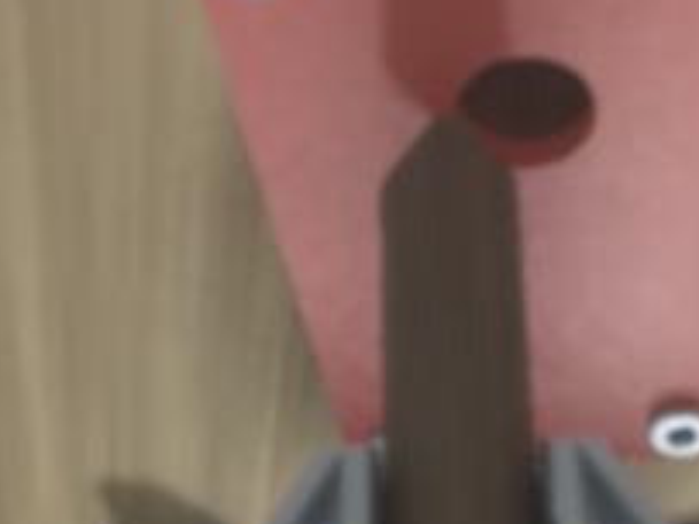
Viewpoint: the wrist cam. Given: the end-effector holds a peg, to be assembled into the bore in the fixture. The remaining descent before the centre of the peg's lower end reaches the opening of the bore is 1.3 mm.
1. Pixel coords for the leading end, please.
(446,128)

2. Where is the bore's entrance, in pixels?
(525,114)

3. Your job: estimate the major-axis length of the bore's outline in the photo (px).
143 px

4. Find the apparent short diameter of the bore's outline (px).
112 px

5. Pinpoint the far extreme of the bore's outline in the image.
(522,168)

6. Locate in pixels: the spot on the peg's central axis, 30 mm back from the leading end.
(459,452)

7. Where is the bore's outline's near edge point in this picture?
(528,56)

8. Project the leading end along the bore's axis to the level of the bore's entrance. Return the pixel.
(446,117)

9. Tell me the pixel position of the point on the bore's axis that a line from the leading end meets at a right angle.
(525,124)

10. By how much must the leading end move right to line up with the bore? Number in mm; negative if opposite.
+6.4

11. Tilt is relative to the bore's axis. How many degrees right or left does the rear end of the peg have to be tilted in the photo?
4° left.

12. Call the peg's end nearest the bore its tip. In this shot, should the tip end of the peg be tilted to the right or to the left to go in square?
It should be tilted to the right.

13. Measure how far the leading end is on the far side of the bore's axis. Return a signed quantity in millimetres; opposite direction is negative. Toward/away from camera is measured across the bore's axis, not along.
+0.5

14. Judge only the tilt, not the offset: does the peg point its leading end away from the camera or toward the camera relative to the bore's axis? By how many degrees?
toward, 10 degrees

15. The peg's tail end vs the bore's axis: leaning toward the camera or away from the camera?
away
